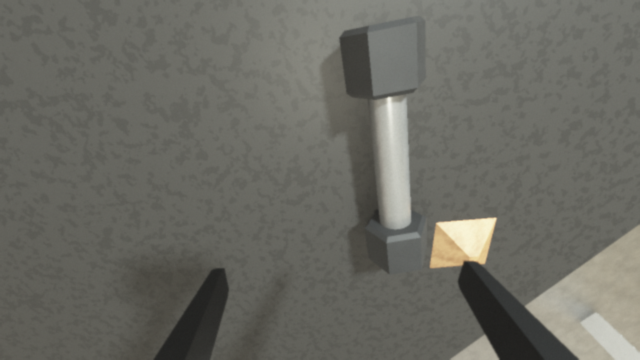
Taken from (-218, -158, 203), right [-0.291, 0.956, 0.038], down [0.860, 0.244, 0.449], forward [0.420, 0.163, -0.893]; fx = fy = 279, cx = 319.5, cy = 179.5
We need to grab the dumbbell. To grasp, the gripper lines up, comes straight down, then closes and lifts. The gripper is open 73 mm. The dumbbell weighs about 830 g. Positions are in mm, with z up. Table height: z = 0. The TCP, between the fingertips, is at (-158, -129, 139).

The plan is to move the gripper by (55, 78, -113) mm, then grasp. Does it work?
No

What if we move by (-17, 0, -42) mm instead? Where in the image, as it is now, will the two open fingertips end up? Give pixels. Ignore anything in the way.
(259, 172) and (432, 168)

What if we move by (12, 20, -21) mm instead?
(286, 269) and (463, 263)
